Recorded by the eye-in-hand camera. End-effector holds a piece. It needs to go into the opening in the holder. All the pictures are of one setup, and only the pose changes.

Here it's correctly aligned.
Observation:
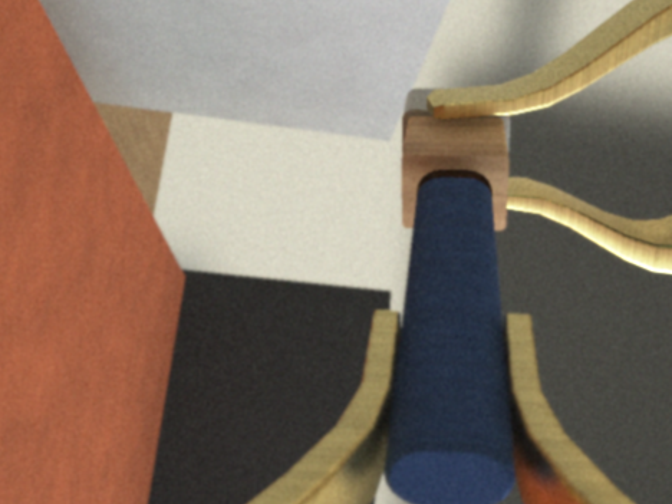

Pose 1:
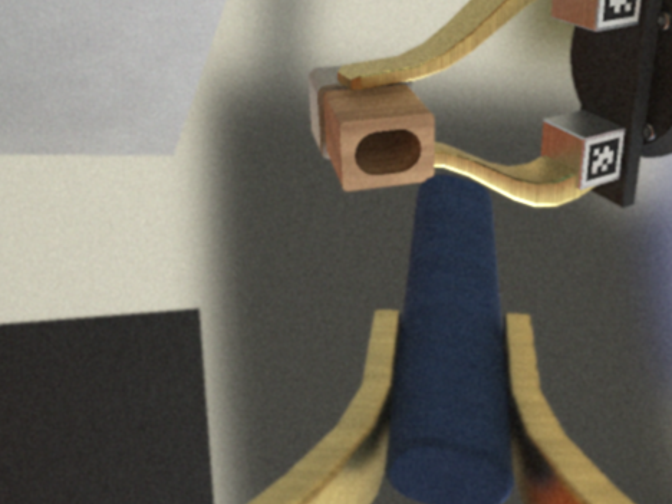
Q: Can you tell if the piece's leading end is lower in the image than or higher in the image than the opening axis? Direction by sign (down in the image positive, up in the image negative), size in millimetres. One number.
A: 0.9

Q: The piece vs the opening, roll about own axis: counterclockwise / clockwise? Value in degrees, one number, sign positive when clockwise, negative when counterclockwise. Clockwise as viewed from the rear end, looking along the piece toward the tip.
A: 17

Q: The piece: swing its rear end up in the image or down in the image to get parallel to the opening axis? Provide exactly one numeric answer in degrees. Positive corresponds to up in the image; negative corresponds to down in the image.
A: 0

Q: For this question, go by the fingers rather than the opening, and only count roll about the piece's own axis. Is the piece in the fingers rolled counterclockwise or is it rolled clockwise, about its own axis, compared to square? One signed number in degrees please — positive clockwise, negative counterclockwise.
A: 17
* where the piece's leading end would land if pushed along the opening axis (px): x=420, y=152
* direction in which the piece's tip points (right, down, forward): [0.06, -0.44, 0.90]
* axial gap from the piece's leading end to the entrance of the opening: 25.4 mm

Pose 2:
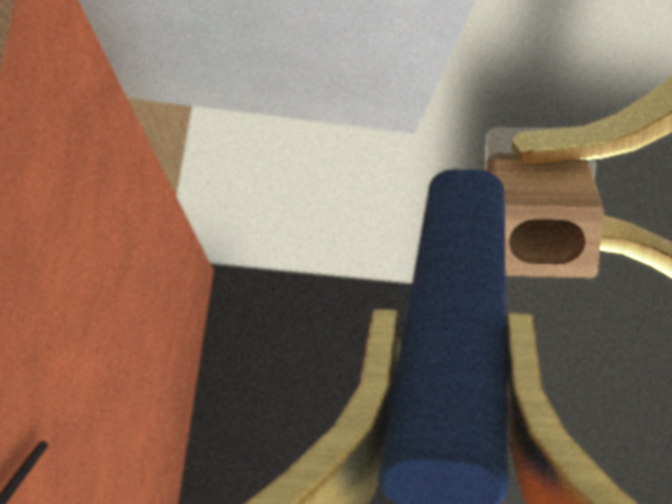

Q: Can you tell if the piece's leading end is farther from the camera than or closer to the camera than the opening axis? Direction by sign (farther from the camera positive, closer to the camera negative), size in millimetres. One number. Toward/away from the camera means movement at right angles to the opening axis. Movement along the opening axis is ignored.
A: -13.6

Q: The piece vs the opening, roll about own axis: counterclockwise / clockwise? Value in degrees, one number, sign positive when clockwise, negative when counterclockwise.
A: 1

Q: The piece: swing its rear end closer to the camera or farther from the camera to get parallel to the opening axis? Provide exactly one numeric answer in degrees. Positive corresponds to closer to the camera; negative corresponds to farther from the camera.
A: 1

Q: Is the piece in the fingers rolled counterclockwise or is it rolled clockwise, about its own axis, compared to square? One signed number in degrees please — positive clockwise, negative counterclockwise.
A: 0
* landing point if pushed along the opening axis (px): x=466, y=190
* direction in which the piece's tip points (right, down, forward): [0.11, -0.48, 0.87]
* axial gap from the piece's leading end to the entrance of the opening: 0.4 mm

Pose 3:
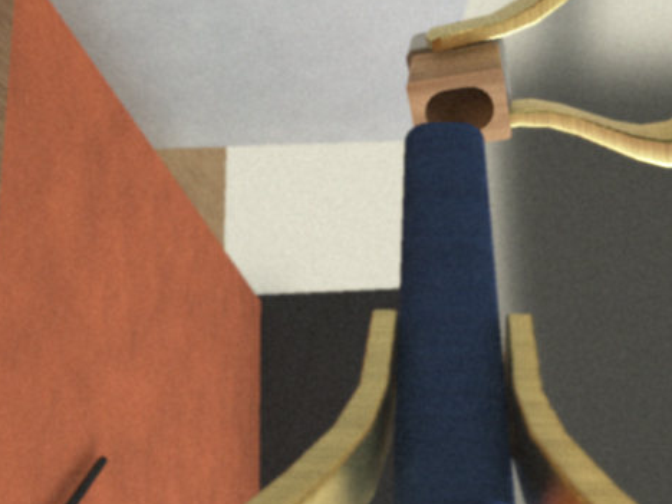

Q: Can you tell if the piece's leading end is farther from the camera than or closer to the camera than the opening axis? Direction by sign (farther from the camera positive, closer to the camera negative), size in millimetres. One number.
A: -4.0

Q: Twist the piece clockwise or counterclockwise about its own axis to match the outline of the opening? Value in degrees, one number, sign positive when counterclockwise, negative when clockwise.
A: 10

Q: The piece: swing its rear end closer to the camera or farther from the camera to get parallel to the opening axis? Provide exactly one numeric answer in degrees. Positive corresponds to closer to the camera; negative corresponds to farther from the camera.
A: 18

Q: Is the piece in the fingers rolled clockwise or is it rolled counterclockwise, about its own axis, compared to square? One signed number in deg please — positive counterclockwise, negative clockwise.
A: 0
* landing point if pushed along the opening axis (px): x=446, y=94
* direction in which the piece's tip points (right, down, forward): [0.02, -0.69, 0.72]
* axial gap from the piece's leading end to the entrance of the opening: 27.7 mm

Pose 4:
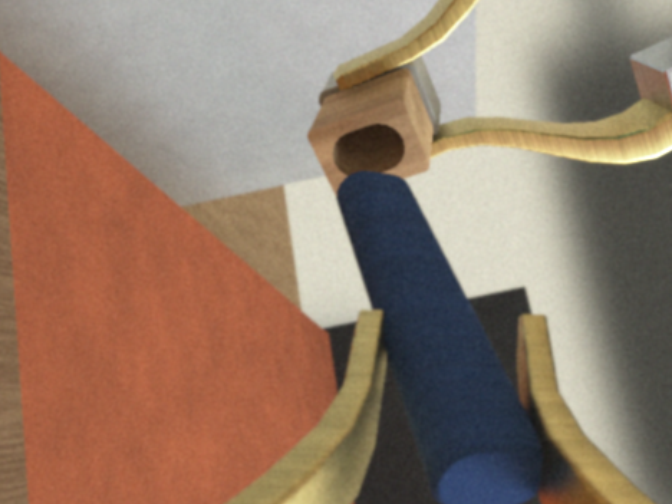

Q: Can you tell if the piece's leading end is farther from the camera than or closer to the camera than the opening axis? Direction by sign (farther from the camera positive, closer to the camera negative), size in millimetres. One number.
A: 4.1

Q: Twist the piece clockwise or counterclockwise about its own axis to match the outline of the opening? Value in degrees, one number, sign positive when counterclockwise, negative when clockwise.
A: 37

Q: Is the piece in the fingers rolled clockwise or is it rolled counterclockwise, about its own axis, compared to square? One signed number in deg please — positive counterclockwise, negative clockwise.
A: -16
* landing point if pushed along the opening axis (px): x=378, y=172
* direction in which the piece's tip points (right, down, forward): [-0.24, -0.46, 0.85]
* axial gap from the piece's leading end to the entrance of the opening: 10.8 mm

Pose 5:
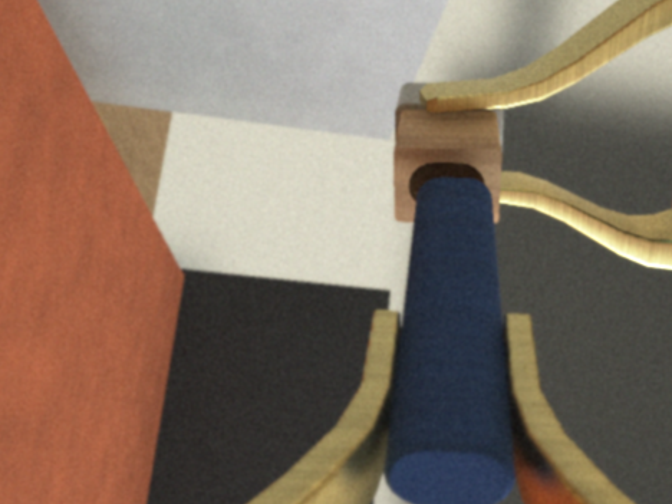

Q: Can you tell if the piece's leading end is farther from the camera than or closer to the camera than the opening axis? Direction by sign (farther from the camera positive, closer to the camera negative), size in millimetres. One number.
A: 1.6

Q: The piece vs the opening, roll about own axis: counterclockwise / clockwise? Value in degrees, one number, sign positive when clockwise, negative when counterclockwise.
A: 0

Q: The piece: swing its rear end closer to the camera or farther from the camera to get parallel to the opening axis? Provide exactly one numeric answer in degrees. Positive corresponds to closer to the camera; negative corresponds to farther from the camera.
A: 0

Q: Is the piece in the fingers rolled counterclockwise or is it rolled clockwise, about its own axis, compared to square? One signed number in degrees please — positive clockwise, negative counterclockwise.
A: 0
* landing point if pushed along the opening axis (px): x=454, y=193
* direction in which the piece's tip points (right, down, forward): [0.06, -0.44, 0.90]
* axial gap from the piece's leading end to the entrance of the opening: 2.6 mm

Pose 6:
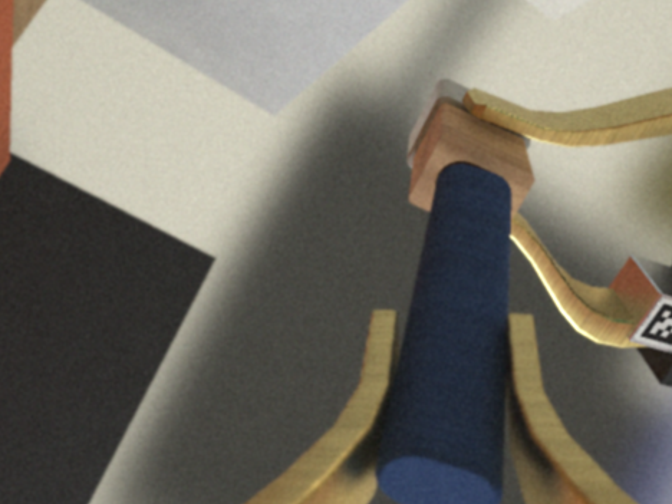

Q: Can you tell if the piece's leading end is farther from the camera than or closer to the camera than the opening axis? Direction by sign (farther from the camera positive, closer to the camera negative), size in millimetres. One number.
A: -2.8

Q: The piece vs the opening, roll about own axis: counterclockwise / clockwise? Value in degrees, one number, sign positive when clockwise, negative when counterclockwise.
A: -9

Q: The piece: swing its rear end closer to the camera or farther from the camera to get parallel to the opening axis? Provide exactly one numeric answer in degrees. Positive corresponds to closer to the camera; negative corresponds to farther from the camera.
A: 5

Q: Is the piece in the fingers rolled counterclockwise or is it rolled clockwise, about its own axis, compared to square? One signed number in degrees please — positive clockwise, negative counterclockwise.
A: 17
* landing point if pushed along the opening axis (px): x=472, y=177
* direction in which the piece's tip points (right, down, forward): [0.13, -0.49, 0.86]
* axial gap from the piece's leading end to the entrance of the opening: 6.1 mm

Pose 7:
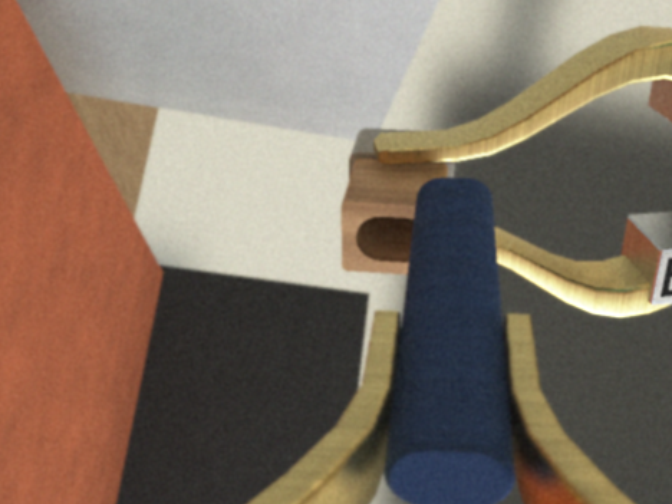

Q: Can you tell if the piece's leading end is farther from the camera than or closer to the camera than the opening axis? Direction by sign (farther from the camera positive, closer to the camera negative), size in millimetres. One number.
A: -11.6

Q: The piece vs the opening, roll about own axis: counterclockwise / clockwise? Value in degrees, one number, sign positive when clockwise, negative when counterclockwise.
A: -2

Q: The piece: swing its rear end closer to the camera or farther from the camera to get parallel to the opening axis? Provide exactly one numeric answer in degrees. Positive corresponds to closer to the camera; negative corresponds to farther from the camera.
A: 0

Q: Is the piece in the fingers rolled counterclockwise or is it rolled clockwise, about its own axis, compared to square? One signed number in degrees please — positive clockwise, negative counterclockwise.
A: 0
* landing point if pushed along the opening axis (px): x=454, y=197
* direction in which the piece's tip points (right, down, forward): [0.06, -0.44, 0.90]
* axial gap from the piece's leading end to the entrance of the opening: 1.2 mm
